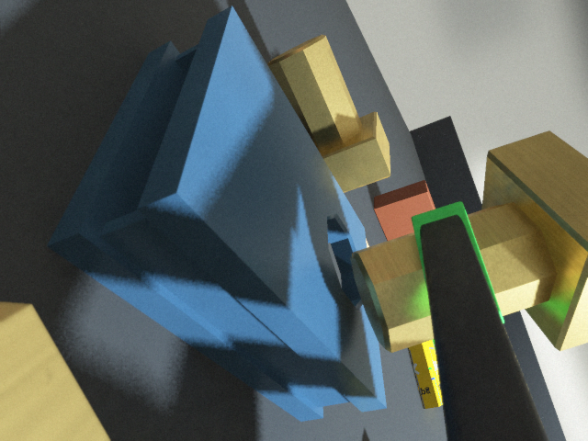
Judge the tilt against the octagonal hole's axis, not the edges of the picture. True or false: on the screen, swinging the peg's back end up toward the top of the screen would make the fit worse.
True
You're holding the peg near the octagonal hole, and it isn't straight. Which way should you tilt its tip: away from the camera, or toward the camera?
away
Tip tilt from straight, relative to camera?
21° toward the camera.
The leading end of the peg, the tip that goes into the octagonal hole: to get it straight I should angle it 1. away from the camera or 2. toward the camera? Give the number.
1
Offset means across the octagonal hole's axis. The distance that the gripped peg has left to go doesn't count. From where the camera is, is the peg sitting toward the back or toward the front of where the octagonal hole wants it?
front
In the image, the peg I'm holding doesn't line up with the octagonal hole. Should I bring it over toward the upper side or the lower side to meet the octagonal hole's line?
upper
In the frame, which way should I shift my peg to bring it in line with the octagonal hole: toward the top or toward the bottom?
top
